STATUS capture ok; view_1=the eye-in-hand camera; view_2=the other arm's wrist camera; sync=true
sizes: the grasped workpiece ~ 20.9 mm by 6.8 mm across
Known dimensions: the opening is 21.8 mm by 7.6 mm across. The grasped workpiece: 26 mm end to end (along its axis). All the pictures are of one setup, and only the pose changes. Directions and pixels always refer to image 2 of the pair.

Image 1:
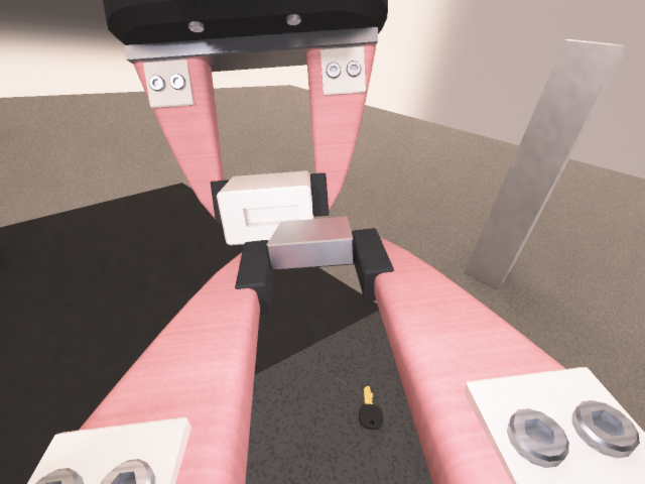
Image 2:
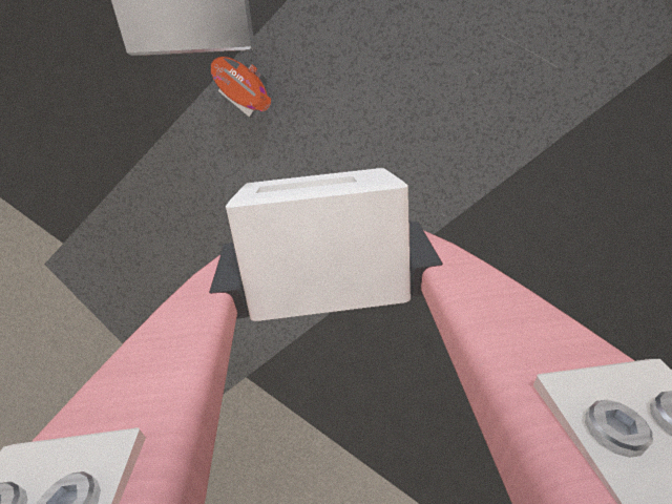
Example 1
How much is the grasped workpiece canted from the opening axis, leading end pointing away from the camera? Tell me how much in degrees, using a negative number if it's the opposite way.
9

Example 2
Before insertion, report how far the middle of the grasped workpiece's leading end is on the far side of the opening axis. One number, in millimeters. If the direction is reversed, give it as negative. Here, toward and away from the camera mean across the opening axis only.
-2

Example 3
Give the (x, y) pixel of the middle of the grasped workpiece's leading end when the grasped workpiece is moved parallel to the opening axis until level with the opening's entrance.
x=226, y=196

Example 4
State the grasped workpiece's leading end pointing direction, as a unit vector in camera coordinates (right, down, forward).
[0.04, 0.87, 0.50]

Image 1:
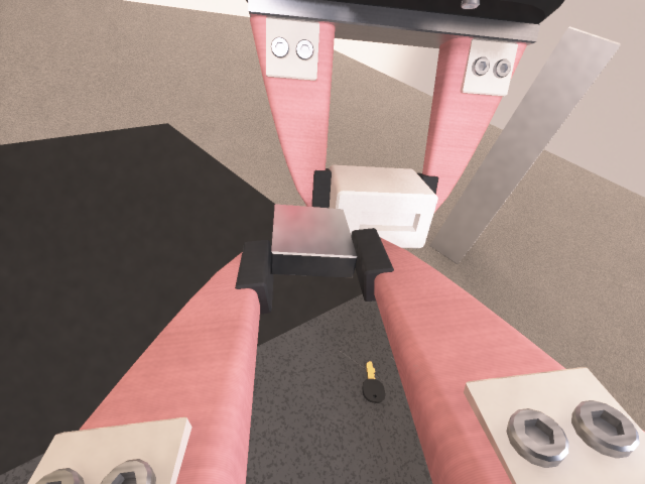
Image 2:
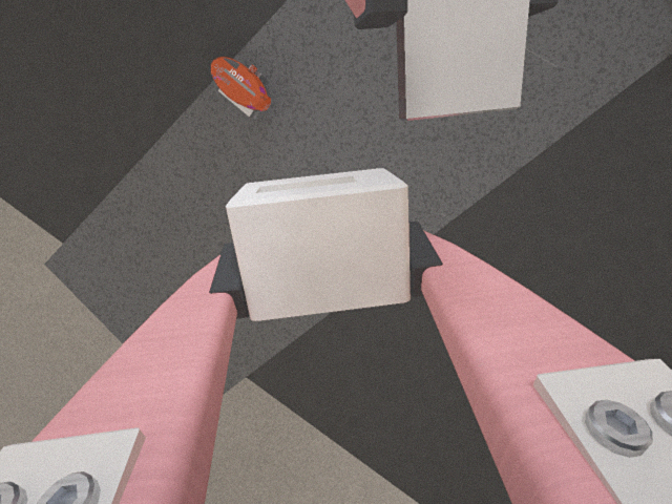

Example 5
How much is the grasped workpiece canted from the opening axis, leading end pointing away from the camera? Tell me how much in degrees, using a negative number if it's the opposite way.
0

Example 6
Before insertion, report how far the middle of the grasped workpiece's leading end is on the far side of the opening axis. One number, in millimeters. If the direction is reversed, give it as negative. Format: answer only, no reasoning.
-2

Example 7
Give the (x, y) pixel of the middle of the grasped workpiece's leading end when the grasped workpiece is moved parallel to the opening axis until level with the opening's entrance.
x=454, y=174

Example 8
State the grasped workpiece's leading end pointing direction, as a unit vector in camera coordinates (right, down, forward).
[0.10, 0.93, 0.37]

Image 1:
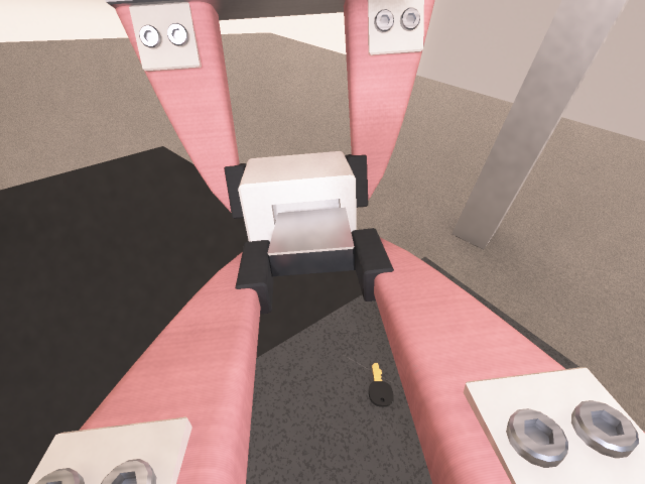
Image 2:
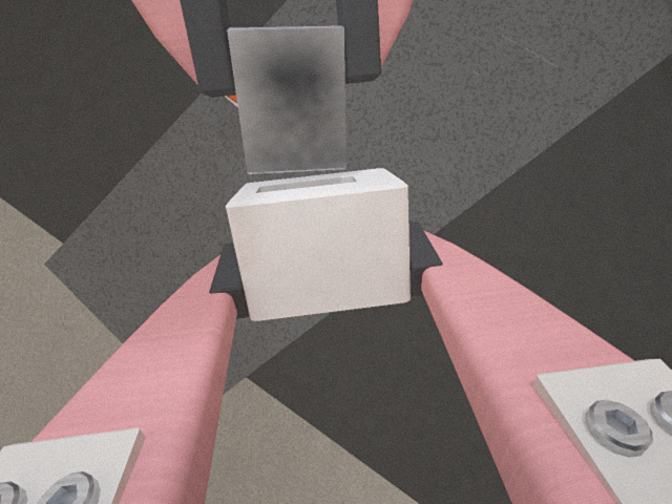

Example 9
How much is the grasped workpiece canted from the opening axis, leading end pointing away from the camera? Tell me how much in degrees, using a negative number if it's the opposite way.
4

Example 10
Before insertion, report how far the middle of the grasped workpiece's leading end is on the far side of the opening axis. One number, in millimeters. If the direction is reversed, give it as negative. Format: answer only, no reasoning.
1

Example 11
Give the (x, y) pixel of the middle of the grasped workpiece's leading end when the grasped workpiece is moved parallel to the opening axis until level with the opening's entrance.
x=299, y=184

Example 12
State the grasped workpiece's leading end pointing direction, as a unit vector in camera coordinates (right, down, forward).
[0.03, 0.90, 0.43]

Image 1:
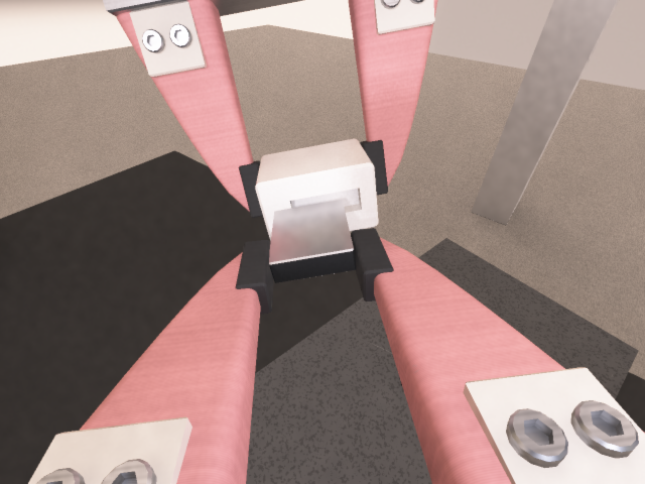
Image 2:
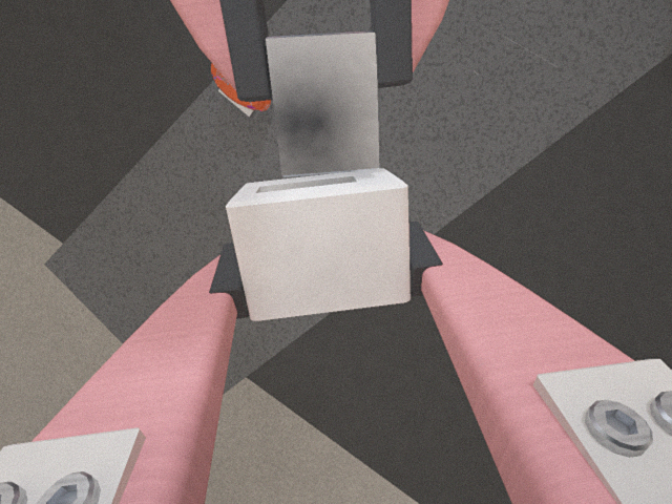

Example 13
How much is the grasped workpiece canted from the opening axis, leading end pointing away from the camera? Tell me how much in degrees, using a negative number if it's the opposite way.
-2

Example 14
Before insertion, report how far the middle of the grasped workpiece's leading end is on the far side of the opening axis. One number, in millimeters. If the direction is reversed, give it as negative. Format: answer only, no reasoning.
1

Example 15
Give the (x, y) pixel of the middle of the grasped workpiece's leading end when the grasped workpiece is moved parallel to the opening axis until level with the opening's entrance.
x=331, y=180

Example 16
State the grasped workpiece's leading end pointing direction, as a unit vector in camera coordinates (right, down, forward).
[0.07, 0.94, 0.34]

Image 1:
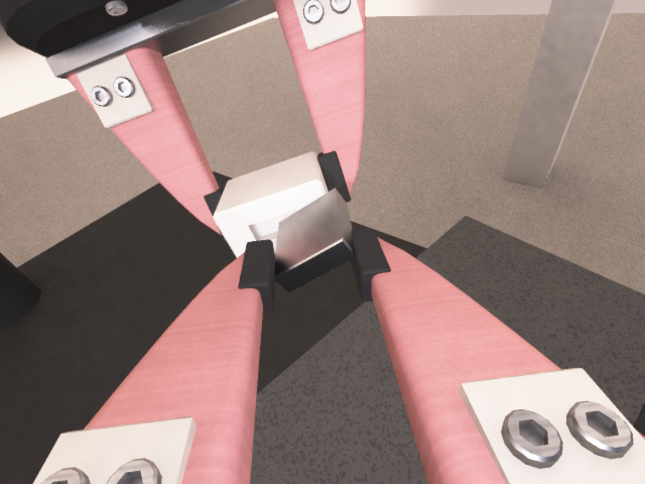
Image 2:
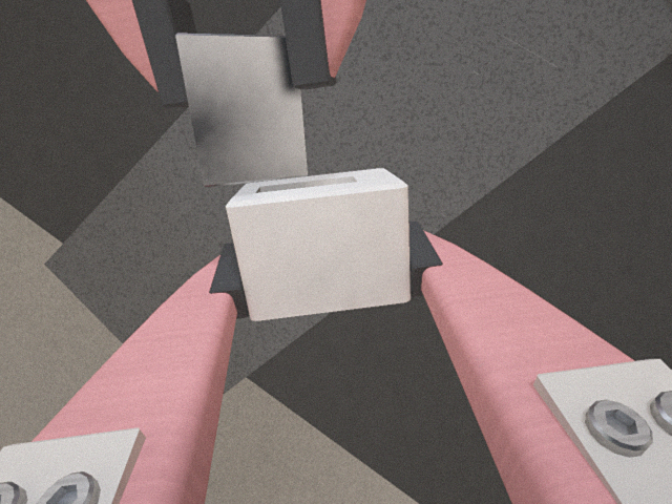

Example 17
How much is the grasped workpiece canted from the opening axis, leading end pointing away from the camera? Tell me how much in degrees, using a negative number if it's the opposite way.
-2

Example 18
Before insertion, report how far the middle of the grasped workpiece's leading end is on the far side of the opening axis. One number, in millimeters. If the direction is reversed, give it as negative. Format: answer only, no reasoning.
-1

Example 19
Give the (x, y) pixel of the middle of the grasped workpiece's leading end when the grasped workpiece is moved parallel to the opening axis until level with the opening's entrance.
x=258, y=191

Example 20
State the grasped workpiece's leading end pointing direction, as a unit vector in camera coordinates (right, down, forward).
[0.06, 0.94, 0.34]
